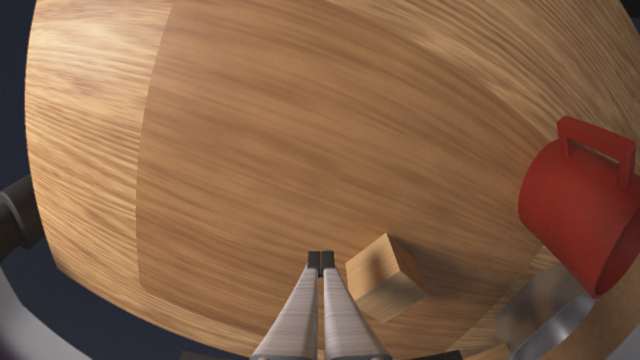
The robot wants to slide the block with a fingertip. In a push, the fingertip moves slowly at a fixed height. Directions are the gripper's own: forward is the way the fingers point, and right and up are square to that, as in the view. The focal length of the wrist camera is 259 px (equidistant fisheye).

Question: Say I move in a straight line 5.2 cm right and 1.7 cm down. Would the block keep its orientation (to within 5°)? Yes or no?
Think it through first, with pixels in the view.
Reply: The push goes from (320, 255) to (404, 273).
In the view, it goes mostly right.
The center of mass is at (385, 278). Projected to the push's height, it's at (388, 291).
The push's line passes above the center of mass.
Pushing right, above the center of mass, turns it clockwise.
Answer: No

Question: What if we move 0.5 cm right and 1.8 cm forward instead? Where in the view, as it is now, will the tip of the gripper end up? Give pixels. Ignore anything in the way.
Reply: (328, 237)

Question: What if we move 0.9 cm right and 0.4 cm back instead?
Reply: (338, 260)

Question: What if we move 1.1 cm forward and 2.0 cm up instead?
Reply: (320, 214)
